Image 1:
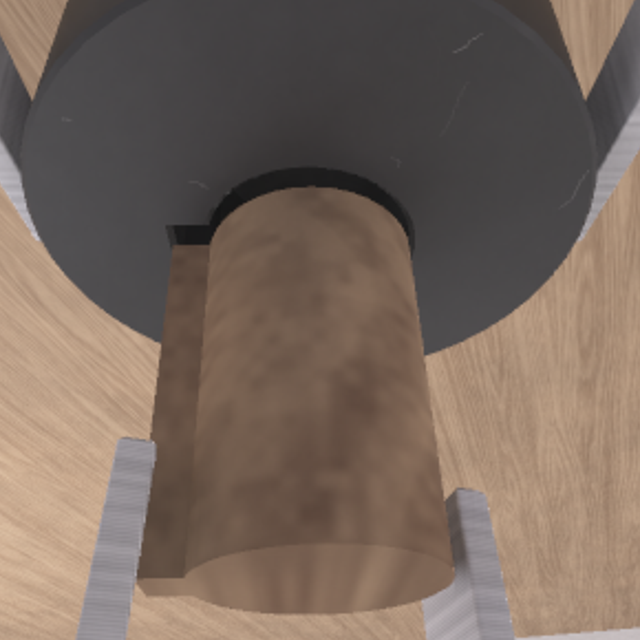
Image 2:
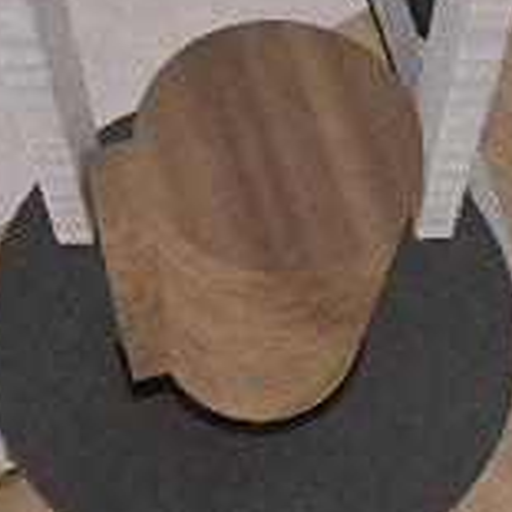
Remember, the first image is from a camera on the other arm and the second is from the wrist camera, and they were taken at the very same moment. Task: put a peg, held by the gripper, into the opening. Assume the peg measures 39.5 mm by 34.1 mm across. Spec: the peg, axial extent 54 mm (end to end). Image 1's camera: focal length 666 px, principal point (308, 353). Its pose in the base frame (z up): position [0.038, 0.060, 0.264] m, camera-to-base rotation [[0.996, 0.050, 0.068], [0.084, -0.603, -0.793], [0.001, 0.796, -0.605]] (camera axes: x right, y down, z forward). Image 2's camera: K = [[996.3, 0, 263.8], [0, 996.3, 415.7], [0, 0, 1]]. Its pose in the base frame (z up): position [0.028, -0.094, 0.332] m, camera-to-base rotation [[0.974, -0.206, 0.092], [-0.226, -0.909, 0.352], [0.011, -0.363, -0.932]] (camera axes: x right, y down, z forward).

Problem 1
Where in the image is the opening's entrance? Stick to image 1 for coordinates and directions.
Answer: (308, 248)

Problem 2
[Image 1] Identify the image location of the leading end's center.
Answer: (309, 262)

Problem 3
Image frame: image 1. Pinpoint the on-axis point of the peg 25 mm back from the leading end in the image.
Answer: (313, 388)

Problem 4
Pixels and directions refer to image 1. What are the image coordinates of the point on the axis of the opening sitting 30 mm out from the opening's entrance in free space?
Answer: (308, 401)

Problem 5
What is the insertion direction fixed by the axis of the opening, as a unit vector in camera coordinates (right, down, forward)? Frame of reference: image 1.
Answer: [0.00, -0.85, 0.53]

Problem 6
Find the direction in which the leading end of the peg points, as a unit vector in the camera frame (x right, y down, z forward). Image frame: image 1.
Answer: [-0.02, -0.84, 0.55]

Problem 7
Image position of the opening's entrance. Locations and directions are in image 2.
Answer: (257, 331)

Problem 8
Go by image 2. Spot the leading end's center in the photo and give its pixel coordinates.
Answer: (258, 323)

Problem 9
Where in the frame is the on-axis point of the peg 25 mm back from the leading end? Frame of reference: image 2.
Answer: (266, 254)

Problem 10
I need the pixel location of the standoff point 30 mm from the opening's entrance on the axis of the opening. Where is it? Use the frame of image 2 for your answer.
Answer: (263, 254)

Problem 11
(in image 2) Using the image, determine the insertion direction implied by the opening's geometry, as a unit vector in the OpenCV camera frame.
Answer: [-0.04, 0.29, 0.96]

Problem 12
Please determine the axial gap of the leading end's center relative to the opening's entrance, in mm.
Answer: 3.2

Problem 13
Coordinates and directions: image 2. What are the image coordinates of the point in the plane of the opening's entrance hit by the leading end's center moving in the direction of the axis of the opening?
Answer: (257, 330)

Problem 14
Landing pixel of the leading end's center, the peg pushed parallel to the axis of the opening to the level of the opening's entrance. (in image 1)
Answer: (309, 247)

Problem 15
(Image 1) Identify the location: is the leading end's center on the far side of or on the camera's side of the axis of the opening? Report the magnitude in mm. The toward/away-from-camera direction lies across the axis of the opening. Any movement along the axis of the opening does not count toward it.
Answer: 0.1 mm to the camera's side

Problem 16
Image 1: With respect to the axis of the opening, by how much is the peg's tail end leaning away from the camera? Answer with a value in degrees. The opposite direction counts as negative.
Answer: -1.0

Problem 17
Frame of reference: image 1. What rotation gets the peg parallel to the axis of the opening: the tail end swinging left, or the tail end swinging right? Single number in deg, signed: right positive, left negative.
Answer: -1.3

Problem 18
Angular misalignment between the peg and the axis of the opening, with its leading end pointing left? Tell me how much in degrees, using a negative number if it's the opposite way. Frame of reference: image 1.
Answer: 1.3
